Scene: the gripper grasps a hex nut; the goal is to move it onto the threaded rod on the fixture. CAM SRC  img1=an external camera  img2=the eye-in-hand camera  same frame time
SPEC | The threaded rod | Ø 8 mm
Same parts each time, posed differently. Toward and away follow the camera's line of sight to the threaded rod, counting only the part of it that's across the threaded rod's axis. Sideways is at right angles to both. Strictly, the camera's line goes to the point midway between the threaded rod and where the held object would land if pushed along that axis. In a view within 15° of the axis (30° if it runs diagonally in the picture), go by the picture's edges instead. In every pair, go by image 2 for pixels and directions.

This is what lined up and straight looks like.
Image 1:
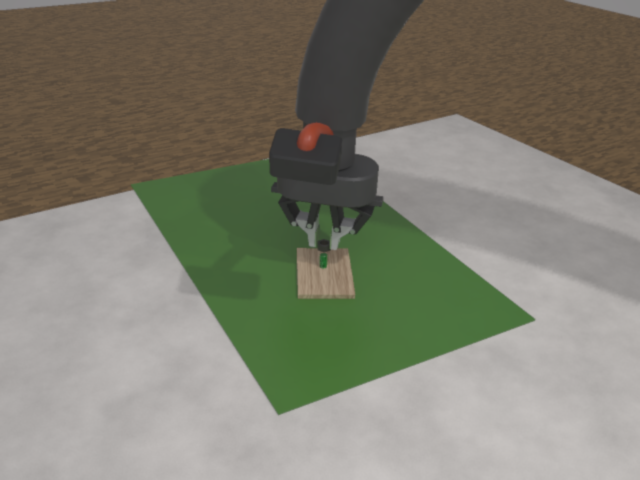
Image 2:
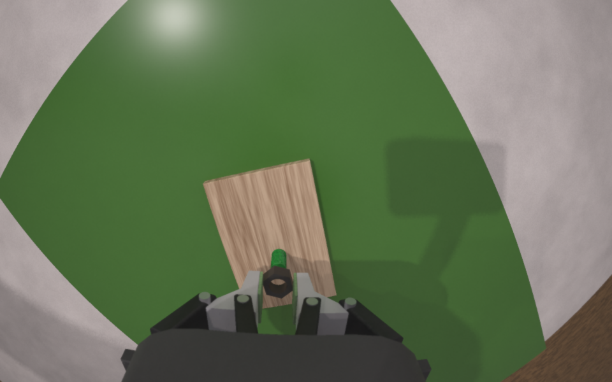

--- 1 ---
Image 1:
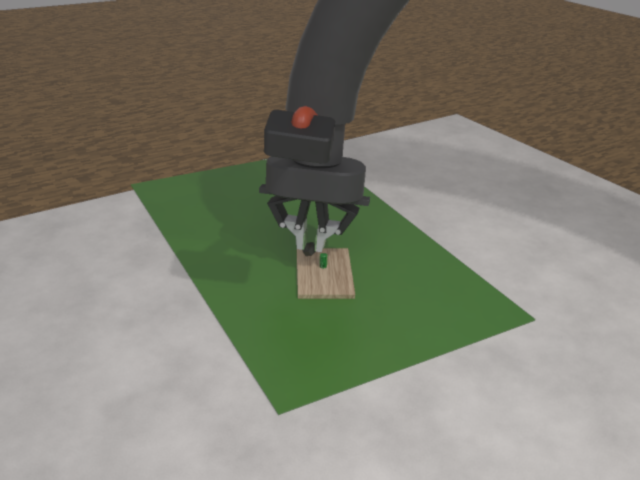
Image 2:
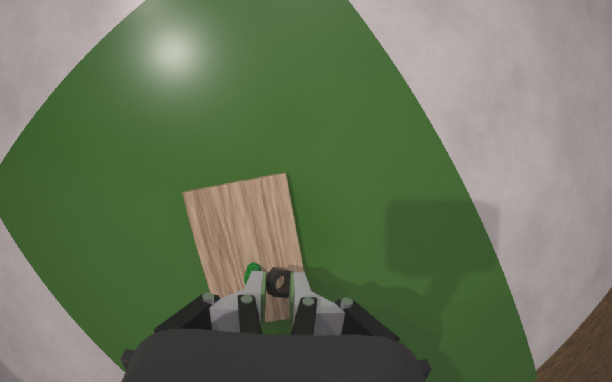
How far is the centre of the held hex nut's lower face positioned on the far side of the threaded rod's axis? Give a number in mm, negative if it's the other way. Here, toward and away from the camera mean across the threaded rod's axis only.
-4

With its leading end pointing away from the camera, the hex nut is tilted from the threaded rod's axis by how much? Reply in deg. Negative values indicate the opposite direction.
15.2
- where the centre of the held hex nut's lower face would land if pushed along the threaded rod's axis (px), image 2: [276, 277]
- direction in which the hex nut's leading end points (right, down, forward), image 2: [-0.56, -0.01, 0.83]
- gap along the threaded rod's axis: 4 mm

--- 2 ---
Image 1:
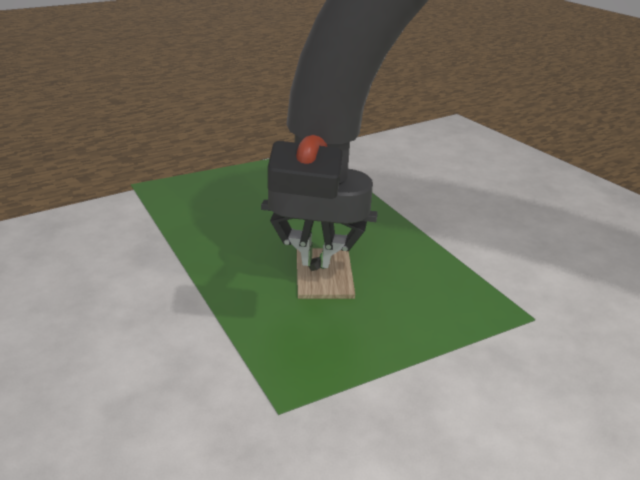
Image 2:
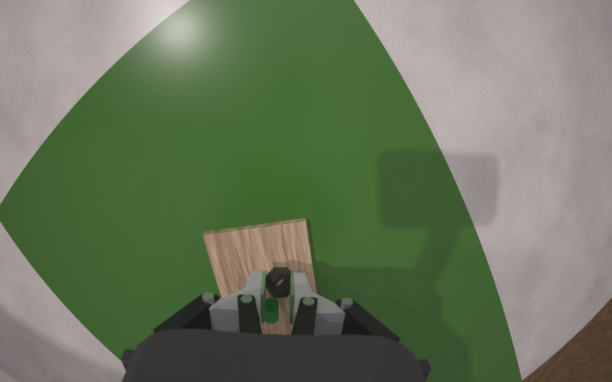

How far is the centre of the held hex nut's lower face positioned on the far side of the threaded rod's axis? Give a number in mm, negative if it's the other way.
-28

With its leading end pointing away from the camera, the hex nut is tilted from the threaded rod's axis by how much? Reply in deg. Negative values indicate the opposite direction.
-0.2
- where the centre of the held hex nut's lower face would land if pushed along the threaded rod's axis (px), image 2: [276, 274]
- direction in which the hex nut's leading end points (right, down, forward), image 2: [-0.53, -0.30, 0.79]
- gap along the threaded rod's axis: 4 mm

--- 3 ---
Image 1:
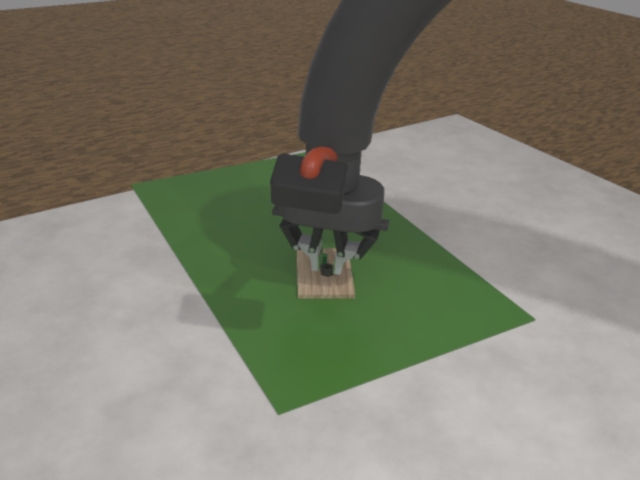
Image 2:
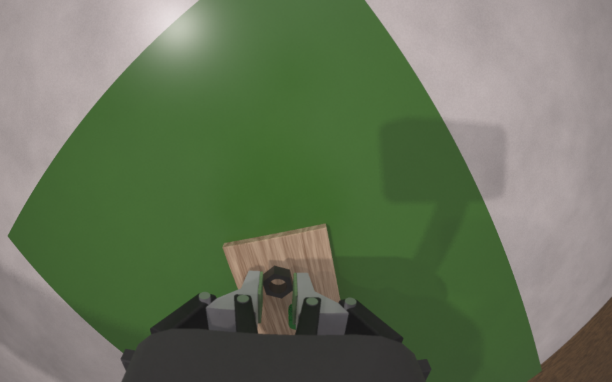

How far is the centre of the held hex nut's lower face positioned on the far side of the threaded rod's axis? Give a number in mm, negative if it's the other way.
-32

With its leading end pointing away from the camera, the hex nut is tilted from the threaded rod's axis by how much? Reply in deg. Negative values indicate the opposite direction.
0.0
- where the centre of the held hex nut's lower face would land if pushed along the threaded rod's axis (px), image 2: [278, 277]
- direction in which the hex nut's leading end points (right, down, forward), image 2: [-0.05, -0.34, 0.94]
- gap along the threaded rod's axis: 1 mm

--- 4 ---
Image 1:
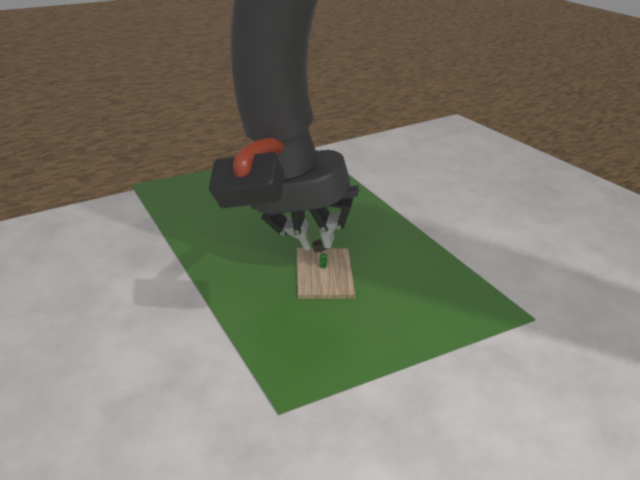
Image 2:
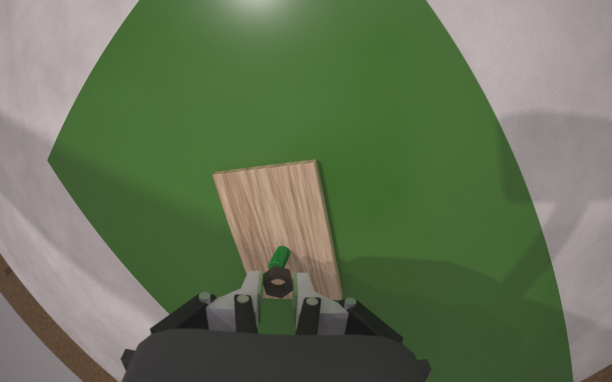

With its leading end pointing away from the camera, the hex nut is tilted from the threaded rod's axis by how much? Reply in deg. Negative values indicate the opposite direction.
12.2
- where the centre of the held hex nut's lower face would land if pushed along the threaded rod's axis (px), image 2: [282, 269]
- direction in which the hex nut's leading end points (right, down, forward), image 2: [-0.05, -0.34, 0.94]
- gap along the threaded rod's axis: 7 mm

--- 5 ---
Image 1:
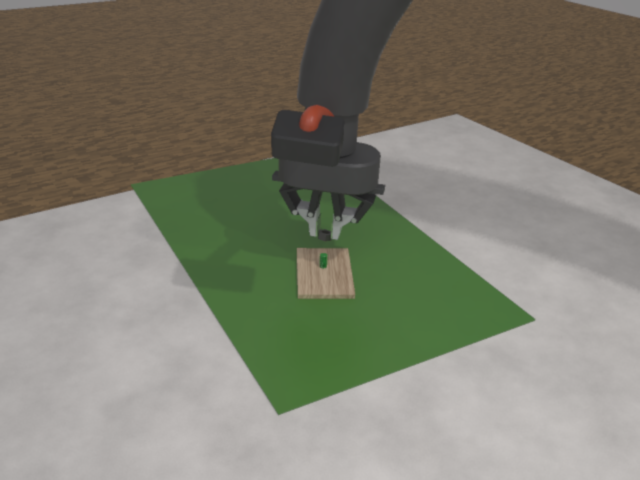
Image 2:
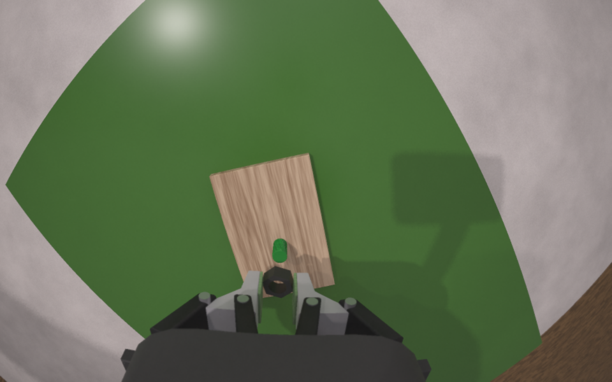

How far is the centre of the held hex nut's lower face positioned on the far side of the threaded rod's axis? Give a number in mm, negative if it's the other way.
0

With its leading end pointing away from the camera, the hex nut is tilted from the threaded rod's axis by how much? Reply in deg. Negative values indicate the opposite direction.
-9.3
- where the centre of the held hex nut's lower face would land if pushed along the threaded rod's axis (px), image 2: [279, 257]
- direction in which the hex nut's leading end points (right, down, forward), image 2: [0.05, -0.46, 0.88]
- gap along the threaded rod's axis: 19 mm
